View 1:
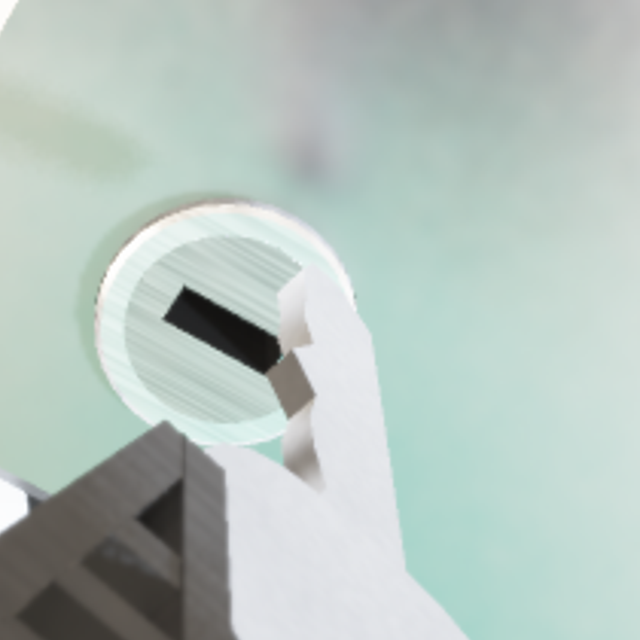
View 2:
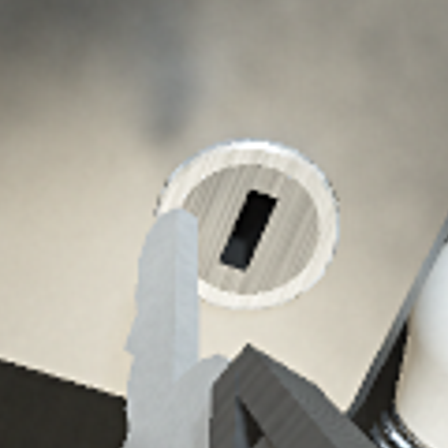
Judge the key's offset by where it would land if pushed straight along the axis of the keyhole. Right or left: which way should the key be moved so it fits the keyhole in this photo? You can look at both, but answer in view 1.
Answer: left

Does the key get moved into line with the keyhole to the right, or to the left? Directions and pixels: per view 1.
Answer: left

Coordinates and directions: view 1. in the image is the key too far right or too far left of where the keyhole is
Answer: too far right

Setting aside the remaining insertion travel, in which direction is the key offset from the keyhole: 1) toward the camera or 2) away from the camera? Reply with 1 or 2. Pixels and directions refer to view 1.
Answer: 1

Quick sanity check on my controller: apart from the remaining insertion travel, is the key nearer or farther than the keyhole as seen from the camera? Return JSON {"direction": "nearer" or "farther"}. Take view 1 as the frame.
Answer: {"direction": "nearer"}

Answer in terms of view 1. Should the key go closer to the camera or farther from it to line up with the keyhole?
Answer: Farther

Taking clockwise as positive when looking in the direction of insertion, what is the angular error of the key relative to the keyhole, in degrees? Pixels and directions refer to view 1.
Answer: 14°
